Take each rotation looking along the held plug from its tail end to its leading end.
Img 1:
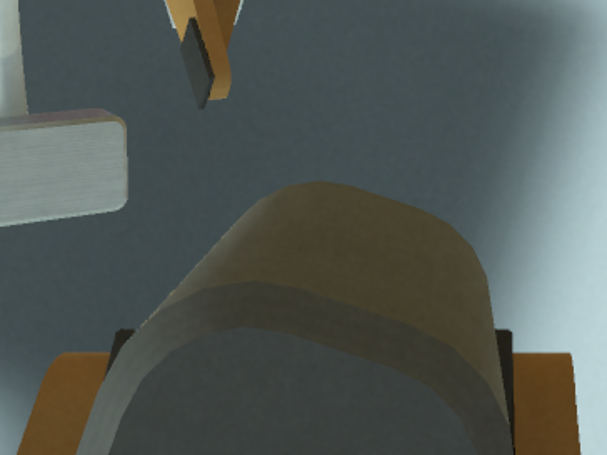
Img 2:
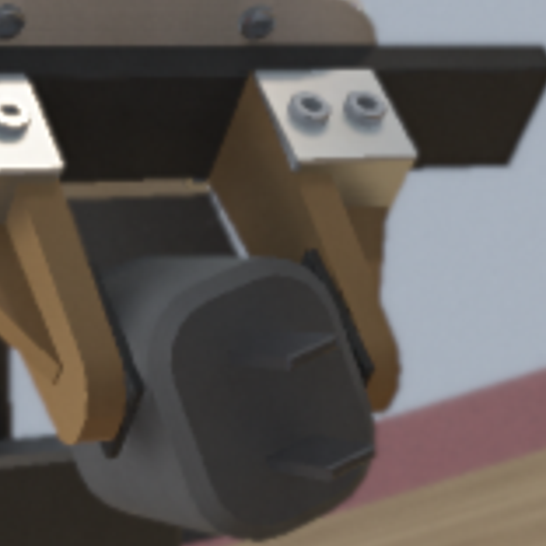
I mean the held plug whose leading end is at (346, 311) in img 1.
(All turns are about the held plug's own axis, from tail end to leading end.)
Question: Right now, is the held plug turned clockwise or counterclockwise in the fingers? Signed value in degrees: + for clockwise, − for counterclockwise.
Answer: +19

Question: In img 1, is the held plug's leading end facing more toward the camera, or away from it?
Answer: away

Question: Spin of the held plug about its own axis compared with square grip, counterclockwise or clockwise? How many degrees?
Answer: clockwise, 19 deg
